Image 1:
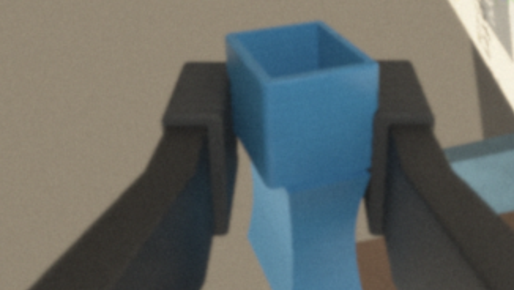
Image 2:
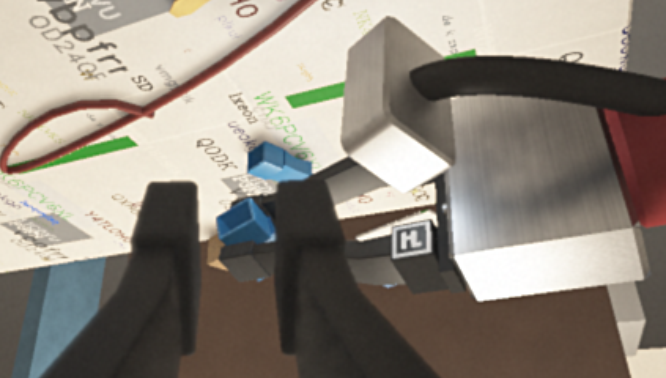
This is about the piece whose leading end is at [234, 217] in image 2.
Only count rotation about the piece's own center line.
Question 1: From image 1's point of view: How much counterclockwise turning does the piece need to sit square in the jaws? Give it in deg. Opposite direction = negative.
-20.4
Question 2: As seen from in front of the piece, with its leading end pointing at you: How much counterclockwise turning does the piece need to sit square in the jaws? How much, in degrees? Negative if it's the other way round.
-20.4
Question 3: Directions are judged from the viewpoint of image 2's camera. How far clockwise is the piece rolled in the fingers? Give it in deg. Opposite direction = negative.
-20.4
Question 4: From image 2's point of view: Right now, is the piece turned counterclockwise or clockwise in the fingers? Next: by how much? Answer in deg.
20.4° counterclockwise
